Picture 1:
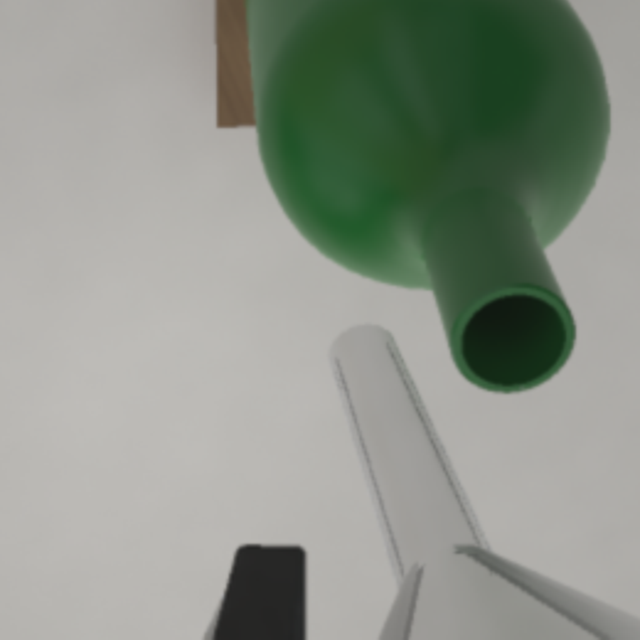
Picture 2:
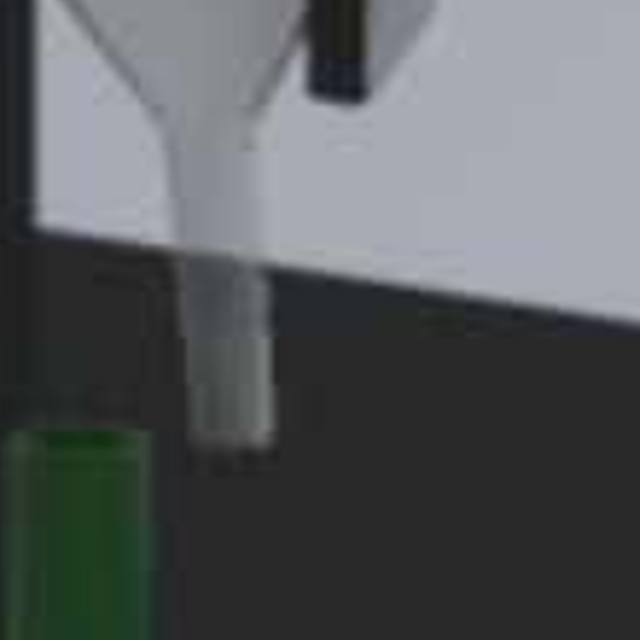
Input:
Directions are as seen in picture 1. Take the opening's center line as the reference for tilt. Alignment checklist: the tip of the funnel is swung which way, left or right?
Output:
left
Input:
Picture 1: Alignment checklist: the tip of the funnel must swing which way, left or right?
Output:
right
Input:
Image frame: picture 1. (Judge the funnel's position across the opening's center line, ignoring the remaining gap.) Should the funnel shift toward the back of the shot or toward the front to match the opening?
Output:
Toward the back
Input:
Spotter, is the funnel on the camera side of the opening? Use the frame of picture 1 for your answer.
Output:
Yes
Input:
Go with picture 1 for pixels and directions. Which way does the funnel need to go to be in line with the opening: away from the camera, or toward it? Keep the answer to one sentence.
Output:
It needs to go away from the camera.
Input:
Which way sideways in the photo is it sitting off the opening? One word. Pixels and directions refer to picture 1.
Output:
left
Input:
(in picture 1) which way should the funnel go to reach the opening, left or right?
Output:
right
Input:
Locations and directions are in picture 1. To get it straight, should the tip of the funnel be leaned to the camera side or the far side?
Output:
Lean it 9° to the far side.
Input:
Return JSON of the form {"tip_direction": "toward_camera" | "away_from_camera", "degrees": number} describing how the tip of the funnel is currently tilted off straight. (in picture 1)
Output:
{"tip_direction": "toward_camera", "degrees": 9}
